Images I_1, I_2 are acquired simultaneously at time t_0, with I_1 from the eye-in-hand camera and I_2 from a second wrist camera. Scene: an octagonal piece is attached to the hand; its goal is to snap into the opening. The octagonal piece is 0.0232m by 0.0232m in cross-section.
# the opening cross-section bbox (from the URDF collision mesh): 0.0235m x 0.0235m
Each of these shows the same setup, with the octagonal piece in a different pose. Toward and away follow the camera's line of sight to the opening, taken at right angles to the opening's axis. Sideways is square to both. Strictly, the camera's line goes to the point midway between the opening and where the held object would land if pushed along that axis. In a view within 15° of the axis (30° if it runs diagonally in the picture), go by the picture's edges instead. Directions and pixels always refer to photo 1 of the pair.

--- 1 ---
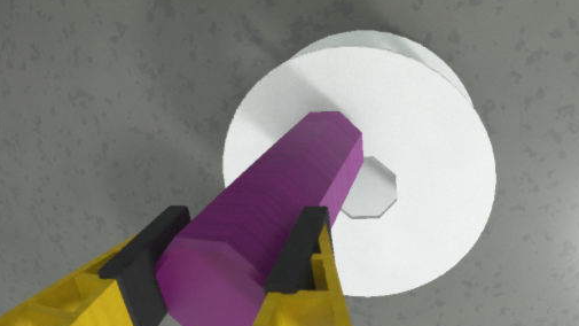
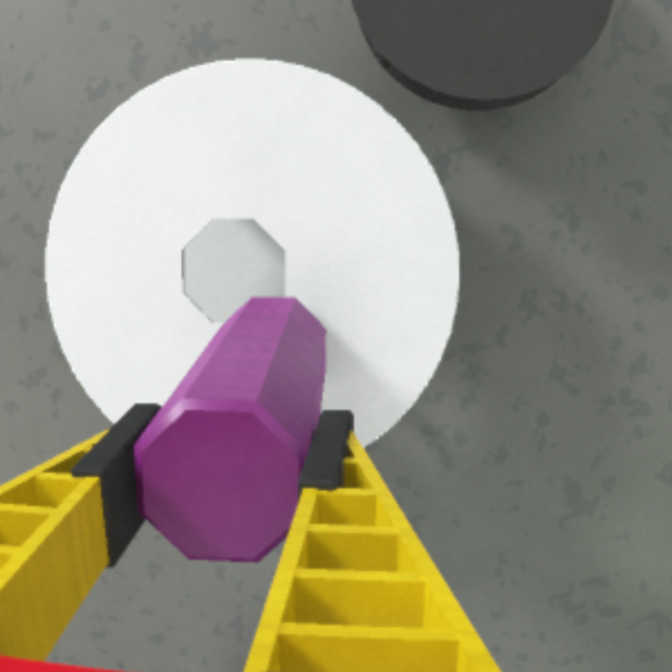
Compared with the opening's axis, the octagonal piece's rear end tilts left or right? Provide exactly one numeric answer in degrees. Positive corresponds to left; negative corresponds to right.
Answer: 5
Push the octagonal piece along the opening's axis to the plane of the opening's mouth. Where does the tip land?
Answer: [329, 143]
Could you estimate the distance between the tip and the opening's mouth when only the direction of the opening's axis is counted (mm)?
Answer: 1.7

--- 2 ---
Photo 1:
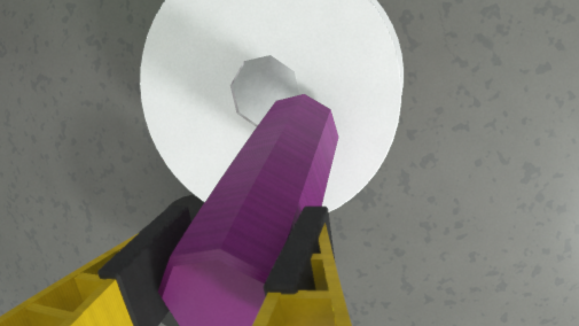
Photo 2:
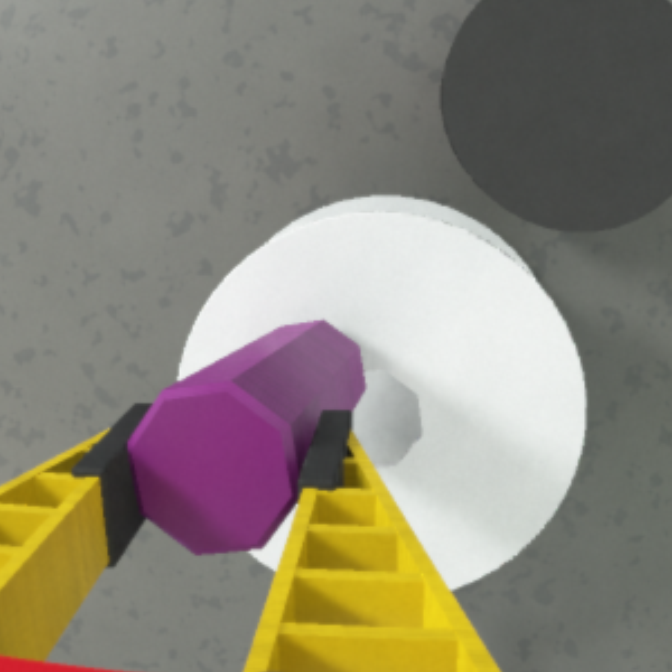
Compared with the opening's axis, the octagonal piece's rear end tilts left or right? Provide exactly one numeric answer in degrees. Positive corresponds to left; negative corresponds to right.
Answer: -3
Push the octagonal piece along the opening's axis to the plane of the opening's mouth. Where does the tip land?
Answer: [303, 126]
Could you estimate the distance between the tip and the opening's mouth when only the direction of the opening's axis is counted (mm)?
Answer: 3.9

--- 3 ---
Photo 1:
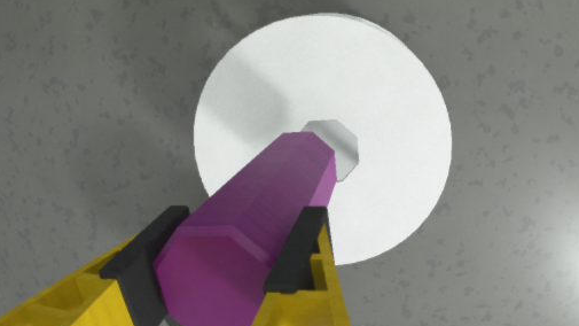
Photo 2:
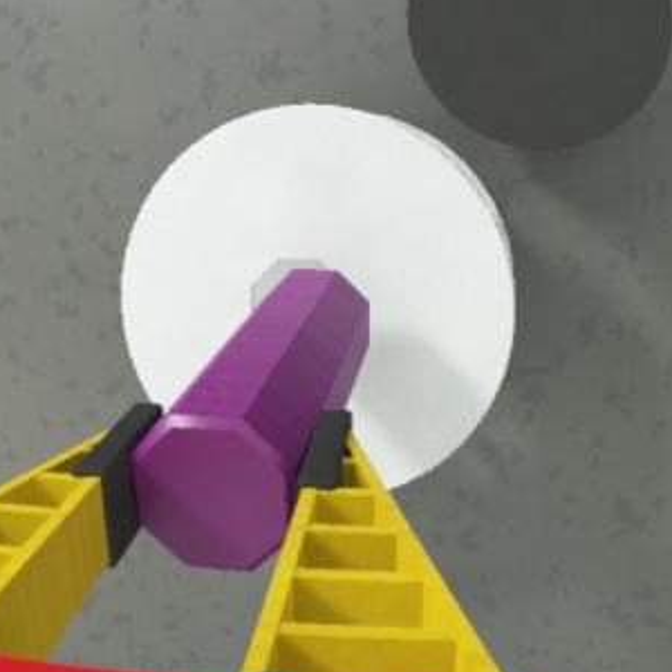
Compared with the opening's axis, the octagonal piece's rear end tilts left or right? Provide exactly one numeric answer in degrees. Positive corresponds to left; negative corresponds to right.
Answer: 4
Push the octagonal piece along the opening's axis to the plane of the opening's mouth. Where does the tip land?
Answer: [306, 153]
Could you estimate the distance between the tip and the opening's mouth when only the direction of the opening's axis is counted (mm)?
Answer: 12.8

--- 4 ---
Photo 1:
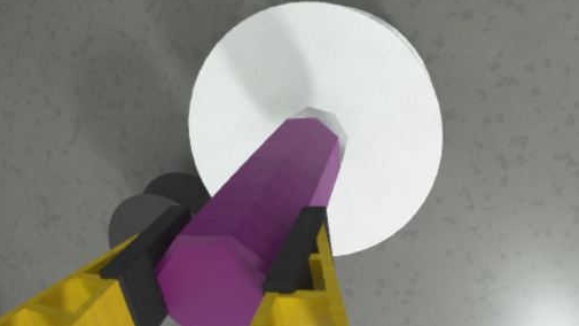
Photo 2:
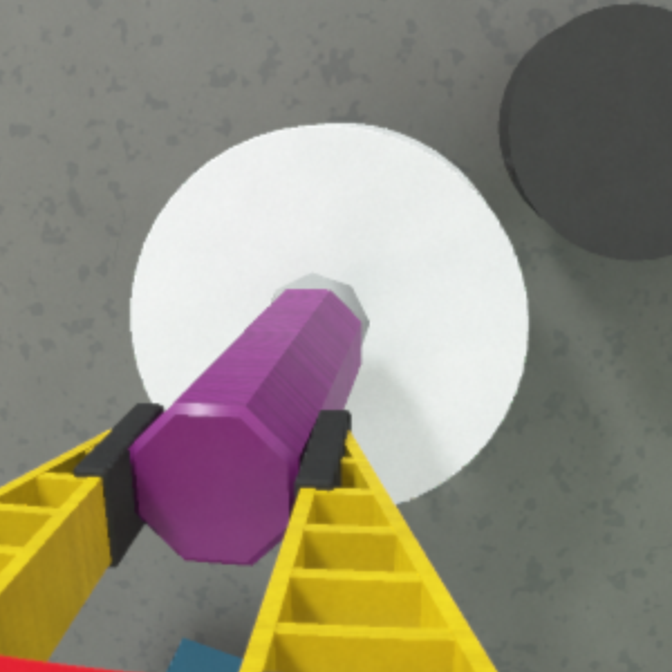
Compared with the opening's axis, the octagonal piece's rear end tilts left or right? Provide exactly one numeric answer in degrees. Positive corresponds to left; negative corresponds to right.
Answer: -2
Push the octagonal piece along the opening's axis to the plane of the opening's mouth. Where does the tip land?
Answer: [313, 141]
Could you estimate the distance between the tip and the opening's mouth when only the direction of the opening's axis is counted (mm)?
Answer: 13.3

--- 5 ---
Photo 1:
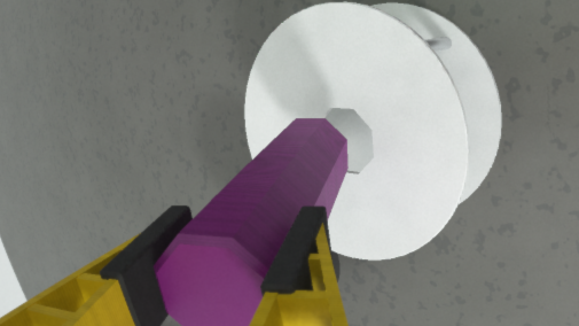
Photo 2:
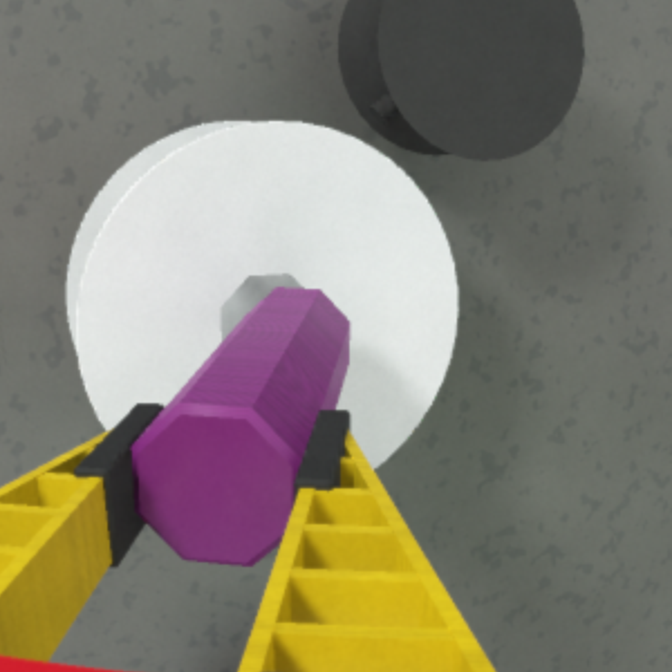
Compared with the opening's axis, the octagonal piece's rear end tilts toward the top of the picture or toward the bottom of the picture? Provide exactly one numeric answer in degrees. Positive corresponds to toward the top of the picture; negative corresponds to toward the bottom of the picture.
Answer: -11
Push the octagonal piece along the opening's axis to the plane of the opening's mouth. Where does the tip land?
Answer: [339, 140]
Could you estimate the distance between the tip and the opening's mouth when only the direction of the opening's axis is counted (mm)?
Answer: 15.4
